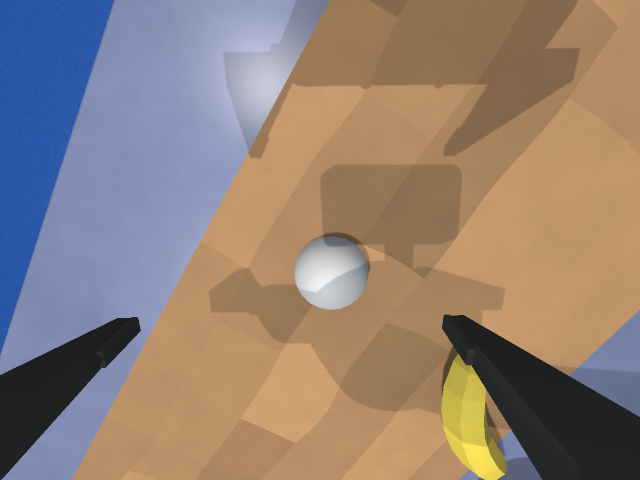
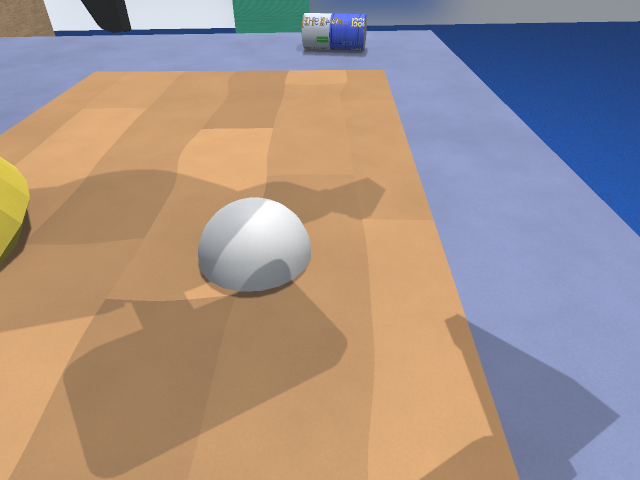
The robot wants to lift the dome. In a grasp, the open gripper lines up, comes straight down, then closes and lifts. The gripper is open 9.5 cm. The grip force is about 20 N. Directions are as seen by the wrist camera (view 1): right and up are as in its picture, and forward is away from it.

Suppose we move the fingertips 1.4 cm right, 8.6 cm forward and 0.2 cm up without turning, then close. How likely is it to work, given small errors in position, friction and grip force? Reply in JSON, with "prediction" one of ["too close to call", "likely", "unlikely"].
{"prediction": "too close to call"}

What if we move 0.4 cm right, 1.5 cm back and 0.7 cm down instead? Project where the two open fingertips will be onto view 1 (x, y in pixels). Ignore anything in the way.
[121, 366] and [479, 364]

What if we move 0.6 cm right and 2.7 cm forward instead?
[194, 305] and [429, 303]

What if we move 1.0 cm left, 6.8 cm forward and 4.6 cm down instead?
[196, 374] and [373, 373]
